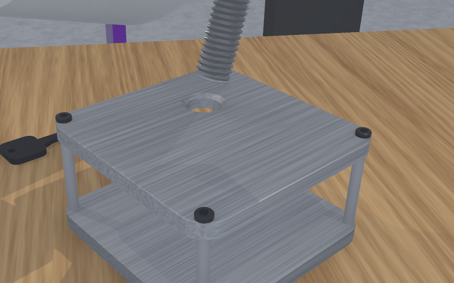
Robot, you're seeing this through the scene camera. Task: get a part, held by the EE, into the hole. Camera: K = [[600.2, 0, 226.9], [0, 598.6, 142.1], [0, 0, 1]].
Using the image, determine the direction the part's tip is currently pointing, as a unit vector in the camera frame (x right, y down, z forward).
[-0.26, 0.92, 0.30]

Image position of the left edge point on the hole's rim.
(185, 101)

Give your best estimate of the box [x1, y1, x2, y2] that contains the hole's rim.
[185, 94, 222, 110]

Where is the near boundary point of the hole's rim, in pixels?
(203, 110)

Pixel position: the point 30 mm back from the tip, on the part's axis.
(229, 10)

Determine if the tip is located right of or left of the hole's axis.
right

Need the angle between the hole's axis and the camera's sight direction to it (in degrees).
64 degrees

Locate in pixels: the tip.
(212, 78)

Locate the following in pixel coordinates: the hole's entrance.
(204, 102)

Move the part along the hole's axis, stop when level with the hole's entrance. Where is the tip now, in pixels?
(211, 107)

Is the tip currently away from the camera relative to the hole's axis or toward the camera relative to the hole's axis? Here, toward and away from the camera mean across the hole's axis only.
toward

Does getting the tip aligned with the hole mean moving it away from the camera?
yes

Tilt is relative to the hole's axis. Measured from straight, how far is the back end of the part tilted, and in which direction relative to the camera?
11°, away from the camera

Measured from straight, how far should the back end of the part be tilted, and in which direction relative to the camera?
11°, toward the camera

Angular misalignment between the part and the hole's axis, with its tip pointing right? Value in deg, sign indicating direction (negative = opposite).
-13

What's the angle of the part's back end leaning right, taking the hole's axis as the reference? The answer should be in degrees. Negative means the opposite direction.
13
